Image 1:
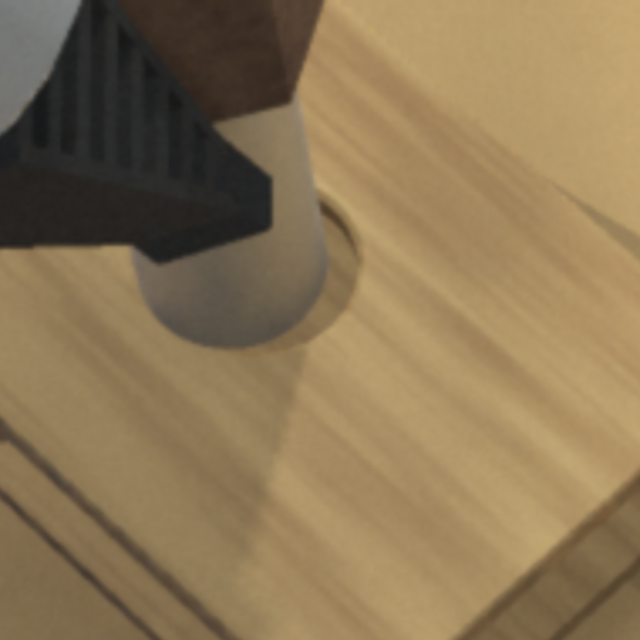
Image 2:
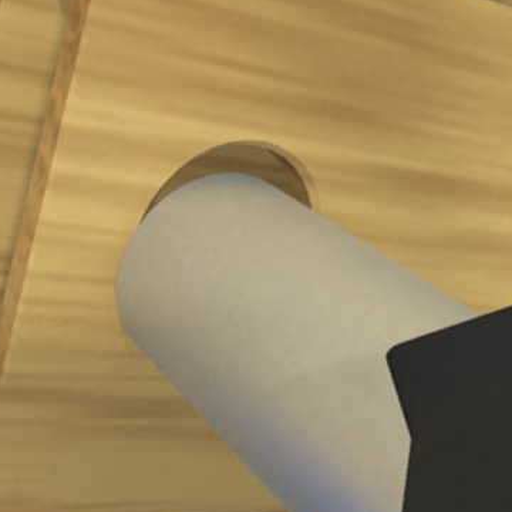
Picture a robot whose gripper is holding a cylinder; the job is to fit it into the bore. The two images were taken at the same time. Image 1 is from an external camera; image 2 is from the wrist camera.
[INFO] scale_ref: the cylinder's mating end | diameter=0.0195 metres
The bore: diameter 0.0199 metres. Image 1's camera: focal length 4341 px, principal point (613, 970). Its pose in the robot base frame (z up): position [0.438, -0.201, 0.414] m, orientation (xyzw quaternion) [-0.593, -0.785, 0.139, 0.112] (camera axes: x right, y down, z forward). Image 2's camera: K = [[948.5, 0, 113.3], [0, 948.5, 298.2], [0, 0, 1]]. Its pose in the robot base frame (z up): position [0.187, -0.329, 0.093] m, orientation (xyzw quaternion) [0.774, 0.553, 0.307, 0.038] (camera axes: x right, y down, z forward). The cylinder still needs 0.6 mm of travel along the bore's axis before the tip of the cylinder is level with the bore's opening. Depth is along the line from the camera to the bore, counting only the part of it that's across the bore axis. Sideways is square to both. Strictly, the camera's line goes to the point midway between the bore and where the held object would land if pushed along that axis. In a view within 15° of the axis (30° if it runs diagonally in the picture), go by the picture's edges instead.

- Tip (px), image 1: (232, 263)
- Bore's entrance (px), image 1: (261, 264)
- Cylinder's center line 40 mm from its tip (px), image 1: (185, 56)
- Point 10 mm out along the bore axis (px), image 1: (254, 213)
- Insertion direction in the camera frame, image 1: [-0.01, 0.35, 0.94]
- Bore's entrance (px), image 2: (229, 249)
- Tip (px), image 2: (210, 271)
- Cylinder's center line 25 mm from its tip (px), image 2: (380, 413)
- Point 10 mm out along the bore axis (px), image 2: (291, 290)
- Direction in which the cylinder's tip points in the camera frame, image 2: [-0.41, -0.44, 0.80]
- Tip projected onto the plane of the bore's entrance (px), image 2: (207, 269)
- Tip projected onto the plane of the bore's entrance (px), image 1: (232, 266)
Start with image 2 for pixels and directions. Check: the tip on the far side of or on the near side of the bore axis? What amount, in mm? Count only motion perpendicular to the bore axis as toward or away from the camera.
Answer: Near side, 1 mm
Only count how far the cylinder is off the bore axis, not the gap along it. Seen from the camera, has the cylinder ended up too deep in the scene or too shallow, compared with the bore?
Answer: Too shallow
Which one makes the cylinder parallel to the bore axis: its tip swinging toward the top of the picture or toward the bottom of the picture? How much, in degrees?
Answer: Down, 2.5°
